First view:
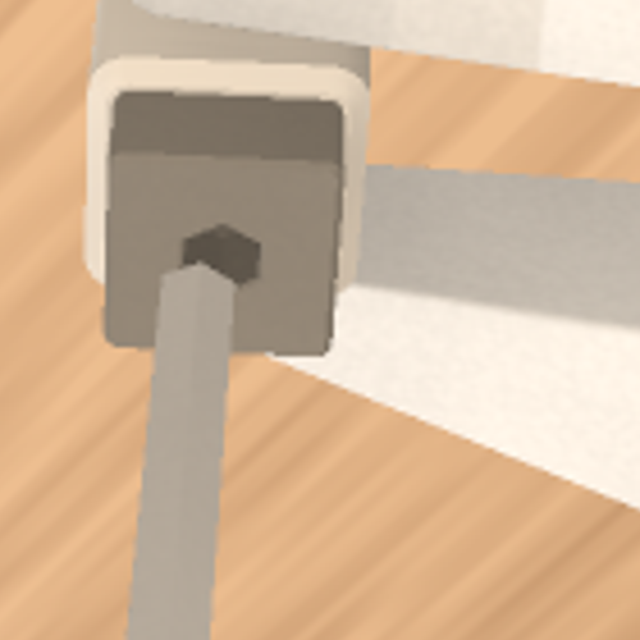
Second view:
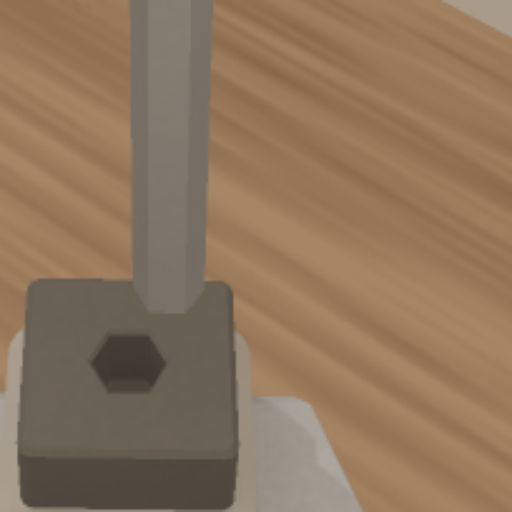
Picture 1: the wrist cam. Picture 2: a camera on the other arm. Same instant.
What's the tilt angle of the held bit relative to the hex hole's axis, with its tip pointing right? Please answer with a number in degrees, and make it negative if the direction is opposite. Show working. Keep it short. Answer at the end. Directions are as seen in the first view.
Tip at x=197, y=291
20 mm back along its center line: x=175, y=549
If it were straight, that would be at x=184, y=545
The difference has a component of 9.0 px left
At about 20.52 px/mm, that's 9.0 / 20.52 = 0.4 mm
Its rear end leans asin(0.4 / 20) = 1° that way, so its tip points right
=> 1
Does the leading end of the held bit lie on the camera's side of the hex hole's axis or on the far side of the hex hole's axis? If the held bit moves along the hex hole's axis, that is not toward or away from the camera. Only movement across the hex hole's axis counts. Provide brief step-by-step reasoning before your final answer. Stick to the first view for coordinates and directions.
The first view: tip at x=197, y=291, hex hole at x=221, y=261
The second view: tip at x=168, y=289, hex hole at x=129, y=361
Let g be the gap along the axis, d the offset away from the first view's camera, and s the offset to the right in the first view
s ≈ -1.3 mm
In the first view it looks 1.7 mm out along the axis: 0.61 g + 0.79 d = 1.7
In the second view it looks 2.4 mm across the axis (right is positive): -1.0 d = 2.4
Solving: g = 5.9 mm, d = -2.4 mm
=> Camera's side
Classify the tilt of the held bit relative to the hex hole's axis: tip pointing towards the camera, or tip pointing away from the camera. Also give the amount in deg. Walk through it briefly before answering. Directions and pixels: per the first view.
If it were straight, the held bit would be seen about 38° from end-on
It's seen about 39° from end-on
Its rear end leans 39 - 38 = 1° away from the camera, so its tip points towards the camera
=> Towards, 1°
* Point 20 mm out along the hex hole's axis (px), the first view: x=211, y=501
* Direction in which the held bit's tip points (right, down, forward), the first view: [0.08, -0.58, 0.81]
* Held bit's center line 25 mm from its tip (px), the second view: x=171, y=2
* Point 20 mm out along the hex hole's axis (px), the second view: x=131, y=159
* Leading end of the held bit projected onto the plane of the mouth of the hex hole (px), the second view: x=166, y=344
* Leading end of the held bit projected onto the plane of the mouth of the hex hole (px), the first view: x=200, y=225
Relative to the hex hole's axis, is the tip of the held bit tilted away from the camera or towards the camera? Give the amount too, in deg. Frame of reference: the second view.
Towards, 1°
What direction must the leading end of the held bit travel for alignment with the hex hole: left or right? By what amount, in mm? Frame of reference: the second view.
Left, 2.4 mm
